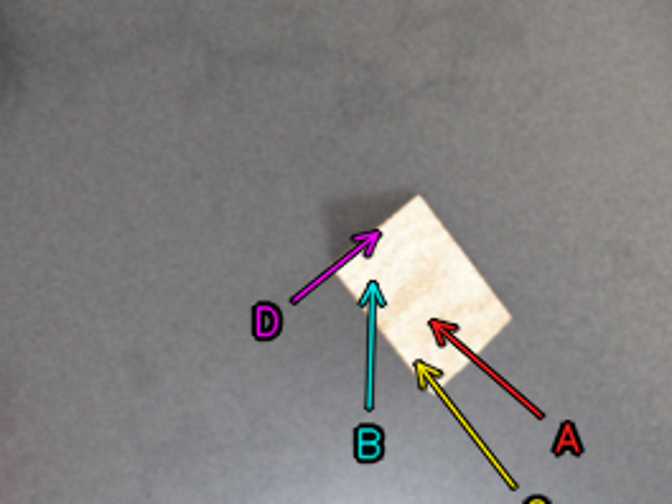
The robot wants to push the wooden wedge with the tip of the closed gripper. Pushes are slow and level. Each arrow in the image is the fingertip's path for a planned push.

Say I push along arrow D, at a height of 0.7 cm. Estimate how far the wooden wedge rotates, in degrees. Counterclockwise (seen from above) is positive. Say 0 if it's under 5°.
-44

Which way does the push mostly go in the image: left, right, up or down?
right
